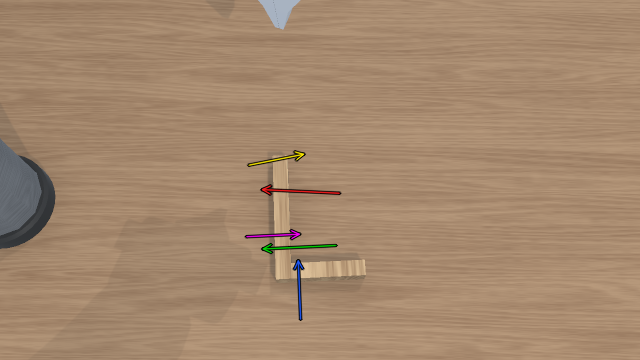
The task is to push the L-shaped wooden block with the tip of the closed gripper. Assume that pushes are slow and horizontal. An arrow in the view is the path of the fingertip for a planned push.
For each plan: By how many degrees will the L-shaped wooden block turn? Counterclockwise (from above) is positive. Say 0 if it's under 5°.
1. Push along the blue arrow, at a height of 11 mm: 0
